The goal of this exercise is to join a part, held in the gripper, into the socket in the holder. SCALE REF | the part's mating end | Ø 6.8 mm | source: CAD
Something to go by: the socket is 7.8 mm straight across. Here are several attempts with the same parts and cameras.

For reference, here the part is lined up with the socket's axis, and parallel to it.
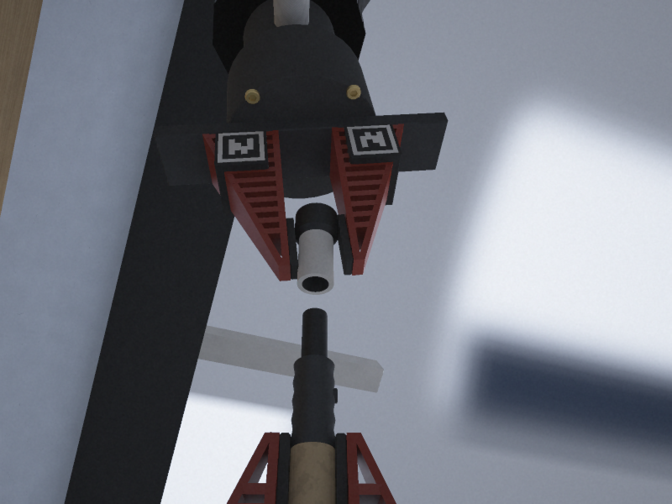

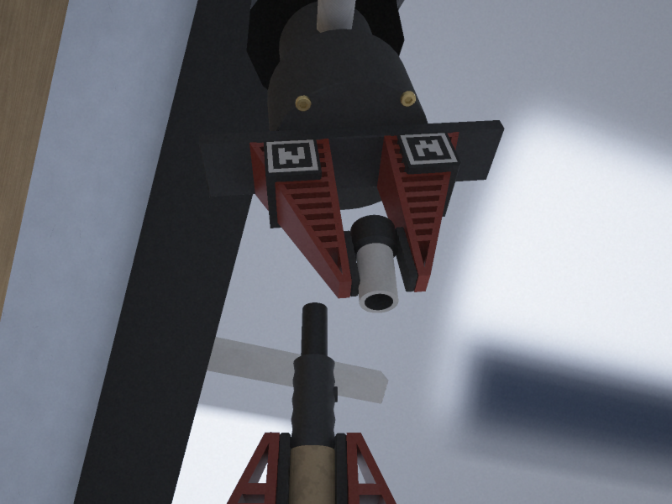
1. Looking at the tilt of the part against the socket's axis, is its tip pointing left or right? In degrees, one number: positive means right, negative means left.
0.5
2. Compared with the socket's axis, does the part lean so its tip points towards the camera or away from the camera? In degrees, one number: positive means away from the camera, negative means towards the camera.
-6.8
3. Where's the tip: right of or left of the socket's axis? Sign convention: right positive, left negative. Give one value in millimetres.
-17.2

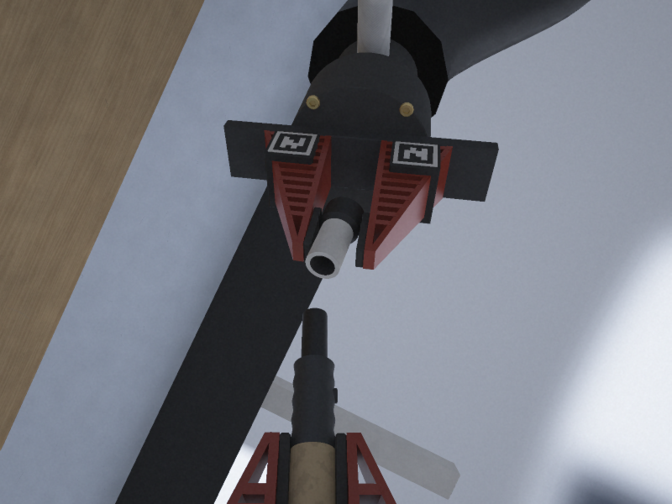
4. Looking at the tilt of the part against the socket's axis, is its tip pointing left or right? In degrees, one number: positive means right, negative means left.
-18.2
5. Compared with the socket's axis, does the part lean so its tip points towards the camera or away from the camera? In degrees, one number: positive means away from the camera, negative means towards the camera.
-4.2
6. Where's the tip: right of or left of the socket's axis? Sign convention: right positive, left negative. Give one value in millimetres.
3.5

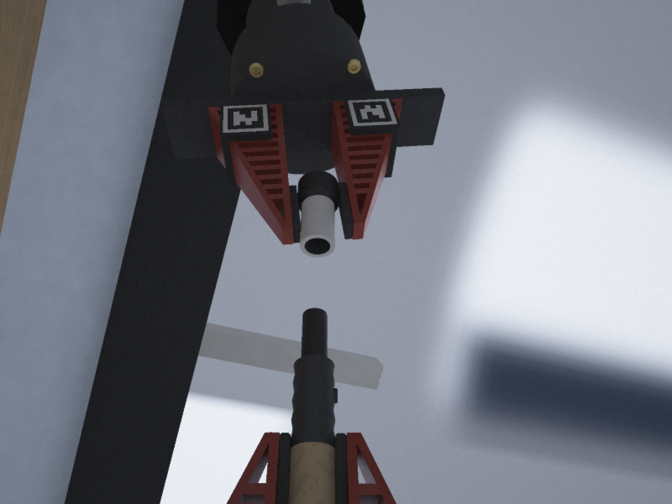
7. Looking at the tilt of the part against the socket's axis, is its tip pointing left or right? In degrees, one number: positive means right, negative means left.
0.0
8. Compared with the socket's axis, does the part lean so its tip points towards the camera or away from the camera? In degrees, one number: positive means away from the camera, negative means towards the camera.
0.0
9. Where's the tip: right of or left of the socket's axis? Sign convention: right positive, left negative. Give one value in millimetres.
-0.4

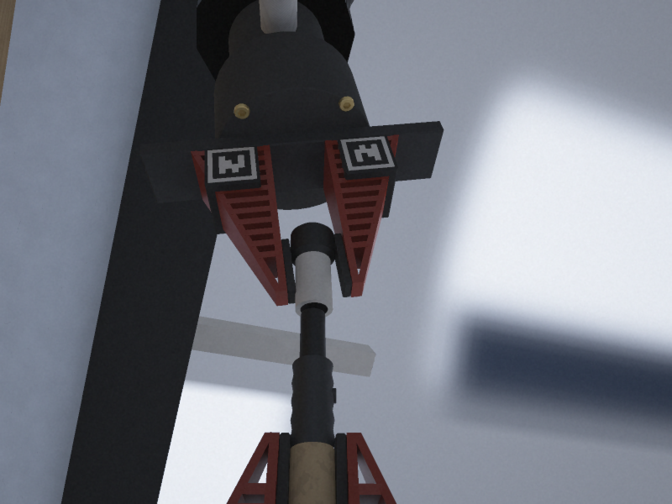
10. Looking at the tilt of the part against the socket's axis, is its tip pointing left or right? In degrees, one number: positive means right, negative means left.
1.3
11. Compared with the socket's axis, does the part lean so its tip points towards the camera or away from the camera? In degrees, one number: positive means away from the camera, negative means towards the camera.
2.0
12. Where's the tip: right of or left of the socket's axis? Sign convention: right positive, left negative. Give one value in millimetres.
-0.3

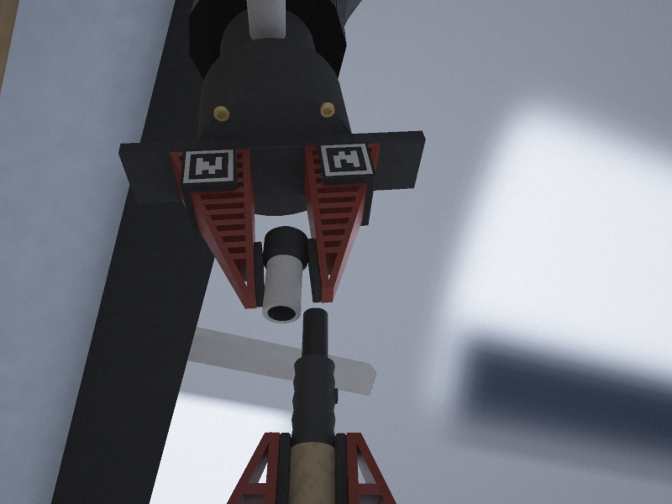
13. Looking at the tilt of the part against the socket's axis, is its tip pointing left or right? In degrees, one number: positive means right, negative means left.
0.2
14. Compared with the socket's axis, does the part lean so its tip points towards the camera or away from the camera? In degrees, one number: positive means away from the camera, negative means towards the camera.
-0.3
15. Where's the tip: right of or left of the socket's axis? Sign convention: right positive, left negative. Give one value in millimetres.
9.4

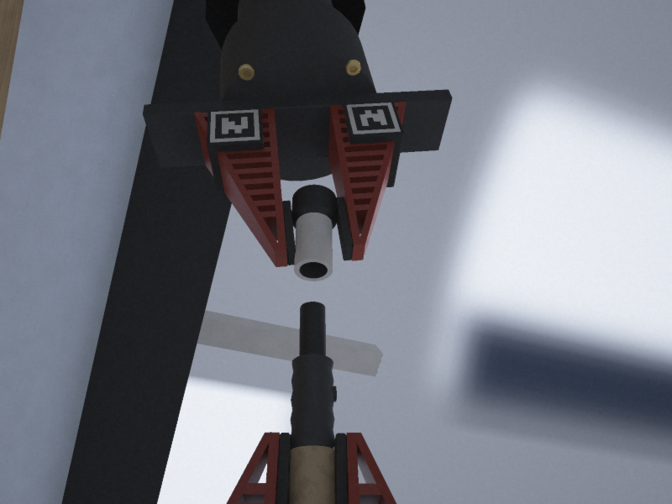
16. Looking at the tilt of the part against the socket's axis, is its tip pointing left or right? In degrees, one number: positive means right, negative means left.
-0.6
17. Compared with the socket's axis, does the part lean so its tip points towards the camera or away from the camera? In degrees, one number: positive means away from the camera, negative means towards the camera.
-5.0
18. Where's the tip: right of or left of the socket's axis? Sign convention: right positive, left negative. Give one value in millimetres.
0.0

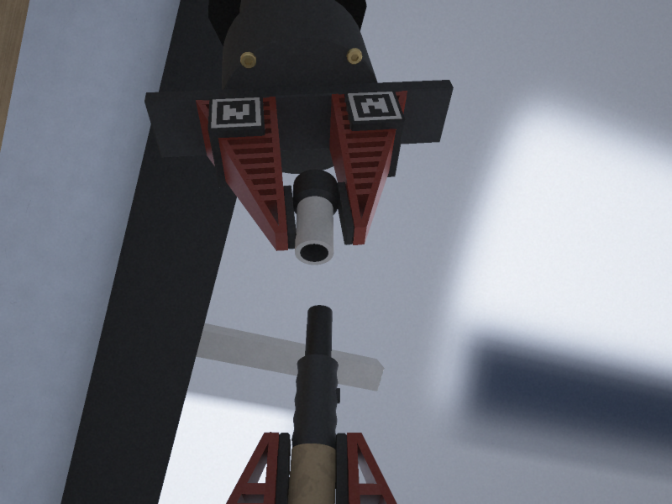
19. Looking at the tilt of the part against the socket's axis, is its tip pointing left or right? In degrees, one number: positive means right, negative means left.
1.9
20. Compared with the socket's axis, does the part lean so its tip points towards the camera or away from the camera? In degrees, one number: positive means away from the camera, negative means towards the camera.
-3.0
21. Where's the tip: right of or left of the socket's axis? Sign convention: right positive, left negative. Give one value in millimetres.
1.8
